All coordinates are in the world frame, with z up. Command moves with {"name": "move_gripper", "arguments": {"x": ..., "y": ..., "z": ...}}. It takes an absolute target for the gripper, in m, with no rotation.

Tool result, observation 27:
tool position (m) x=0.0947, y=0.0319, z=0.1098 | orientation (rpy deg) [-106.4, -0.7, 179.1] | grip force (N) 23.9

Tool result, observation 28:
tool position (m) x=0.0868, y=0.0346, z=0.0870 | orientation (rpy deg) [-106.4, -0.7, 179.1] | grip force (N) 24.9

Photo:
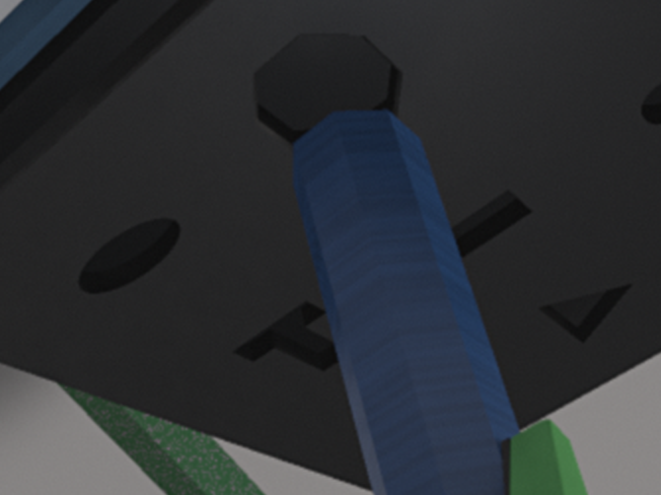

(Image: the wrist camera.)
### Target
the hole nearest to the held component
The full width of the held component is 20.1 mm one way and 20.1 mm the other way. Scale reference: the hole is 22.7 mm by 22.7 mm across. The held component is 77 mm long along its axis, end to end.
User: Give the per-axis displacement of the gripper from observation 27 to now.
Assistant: x=-0.0079, y=0.0027, z=-0.0228

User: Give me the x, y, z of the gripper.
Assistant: x=0.0868, y=0.0346, z=0.0870

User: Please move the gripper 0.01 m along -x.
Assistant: {"name": "move_gripper", "arguments": {"x": 0.0768, "y": 0.0346, "z": 0.0870}}
